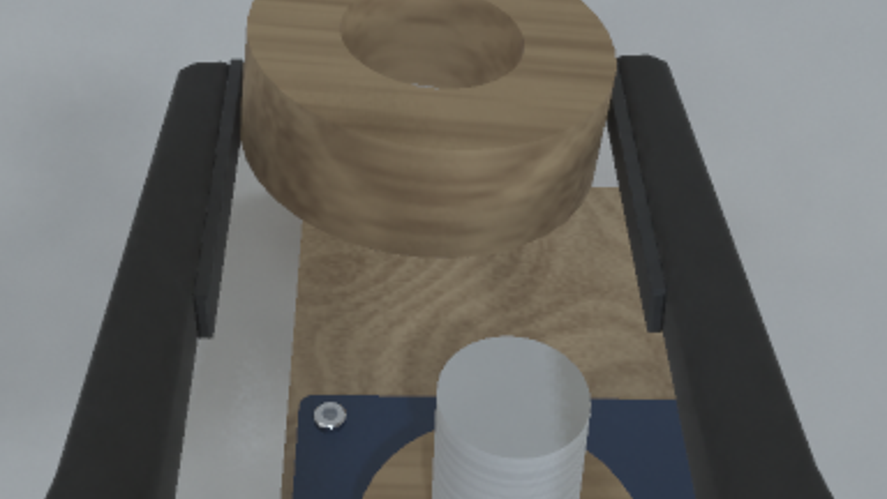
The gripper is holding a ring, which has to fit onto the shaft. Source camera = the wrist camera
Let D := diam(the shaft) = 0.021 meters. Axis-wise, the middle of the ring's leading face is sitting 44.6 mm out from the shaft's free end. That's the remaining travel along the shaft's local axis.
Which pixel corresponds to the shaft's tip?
(513, 394)
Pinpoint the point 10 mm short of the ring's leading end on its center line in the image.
(427, 68)
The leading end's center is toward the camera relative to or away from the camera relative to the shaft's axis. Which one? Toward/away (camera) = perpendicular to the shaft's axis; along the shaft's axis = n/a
Toward
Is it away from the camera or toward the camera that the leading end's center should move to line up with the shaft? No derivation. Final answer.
Away
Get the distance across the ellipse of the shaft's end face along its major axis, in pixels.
154 px
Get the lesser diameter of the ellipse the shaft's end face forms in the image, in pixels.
120 px
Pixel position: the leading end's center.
(418, 136)
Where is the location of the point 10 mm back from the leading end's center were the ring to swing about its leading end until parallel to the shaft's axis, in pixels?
(420, 70)
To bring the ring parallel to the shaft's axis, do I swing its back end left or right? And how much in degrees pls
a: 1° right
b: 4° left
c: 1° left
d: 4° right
b
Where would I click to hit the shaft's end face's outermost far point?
(514, 336)
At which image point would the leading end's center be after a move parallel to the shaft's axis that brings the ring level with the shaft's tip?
(409, 394)
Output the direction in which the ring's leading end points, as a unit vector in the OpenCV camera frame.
[-0.10, 0.88, 0.46]
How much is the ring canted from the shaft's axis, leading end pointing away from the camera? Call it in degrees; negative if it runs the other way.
-2
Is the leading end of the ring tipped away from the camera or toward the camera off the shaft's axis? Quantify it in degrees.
Toward, 2°
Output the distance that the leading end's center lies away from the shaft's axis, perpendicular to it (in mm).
14.3 mm
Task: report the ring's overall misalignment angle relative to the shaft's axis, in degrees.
5°
